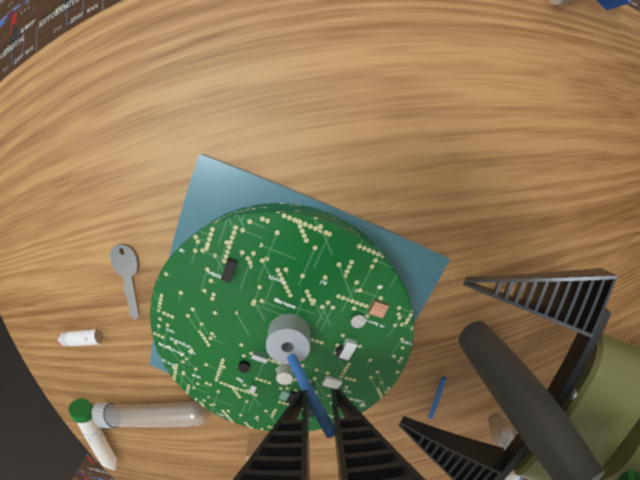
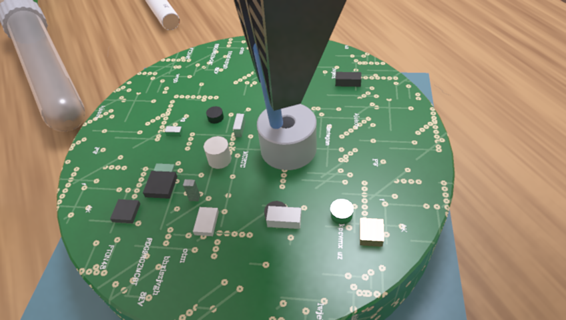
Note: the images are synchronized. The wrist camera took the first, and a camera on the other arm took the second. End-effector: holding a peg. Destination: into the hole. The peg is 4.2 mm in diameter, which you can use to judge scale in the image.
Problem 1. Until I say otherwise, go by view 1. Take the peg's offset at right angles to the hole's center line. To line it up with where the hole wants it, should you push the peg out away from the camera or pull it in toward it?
Pull in

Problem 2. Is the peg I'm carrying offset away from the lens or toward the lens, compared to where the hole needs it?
It's offset away from the lens.

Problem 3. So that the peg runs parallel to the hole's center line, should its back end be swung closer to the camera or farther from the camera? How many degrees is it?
closer, 4°

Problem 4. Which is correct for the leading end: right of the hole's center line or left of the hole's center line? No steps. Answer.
right

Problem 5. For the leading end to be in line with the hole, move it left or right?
left

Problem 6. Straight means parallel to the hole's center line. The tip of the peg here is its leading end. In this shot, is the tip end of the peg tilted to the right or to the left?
It's tilted to the left.

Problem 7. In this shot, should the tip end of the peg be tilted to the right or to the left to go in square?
It should be tilted to the right.
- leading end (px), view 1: (291,357)
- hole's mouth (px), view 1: (287,347)
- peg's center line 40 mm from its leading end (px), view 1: (330,431)
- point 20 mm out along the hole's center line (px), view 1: (285,379)
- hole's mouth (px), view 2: (286,121)
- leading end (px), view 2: (276,122)
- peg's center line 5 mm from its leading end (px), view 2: (275,116)
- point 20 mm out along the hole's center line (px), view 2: (282,71)
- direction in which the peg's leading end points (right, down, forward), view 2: [0.06, 0.32, 0.94]
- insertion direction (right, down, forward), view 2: [0.07, 0.64, 0.76]
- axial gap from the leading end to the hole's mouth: 2 mm
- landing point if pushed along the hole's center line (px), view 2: (276,127)
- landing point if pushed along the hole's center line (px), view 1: (291,354)
